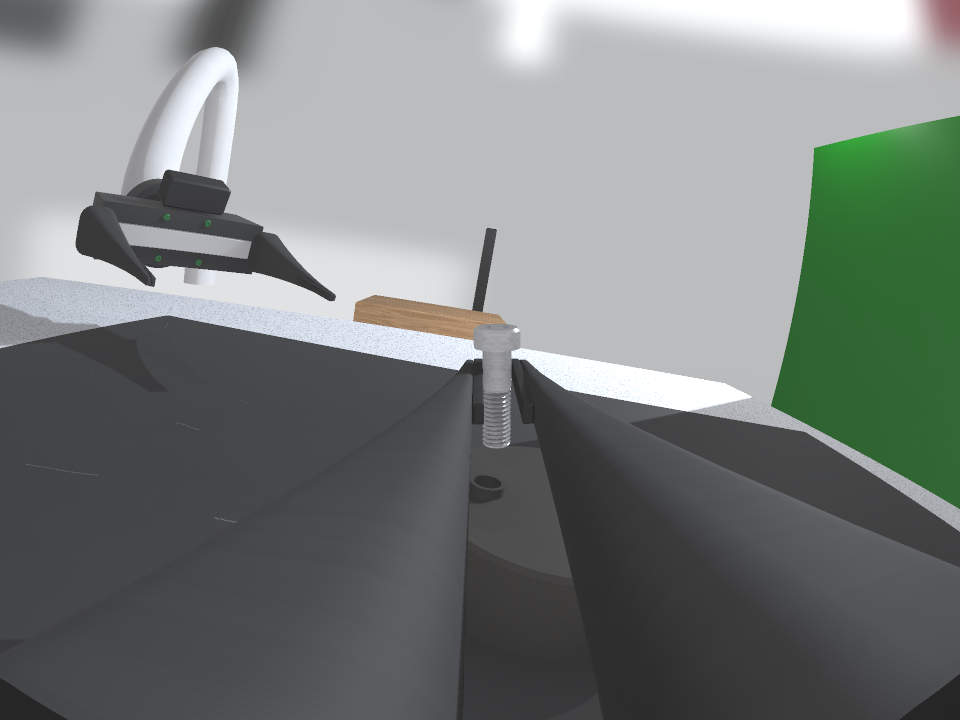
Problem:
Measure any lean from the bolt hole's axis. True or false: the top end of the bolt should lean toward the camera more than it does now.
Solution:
False

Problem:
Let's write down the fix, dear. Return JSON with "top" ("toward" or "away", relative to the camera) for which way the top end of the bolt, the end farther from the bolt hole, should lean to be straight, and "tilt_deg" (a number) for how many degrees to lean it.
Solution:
{"top": "away", "tilt_deg": 3}

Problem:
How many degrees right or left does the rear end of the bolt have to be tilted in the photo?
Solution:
10° right.

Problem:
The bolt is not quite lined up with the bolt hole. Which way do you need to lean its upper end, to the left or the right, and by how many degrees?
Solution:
To the right, 10°
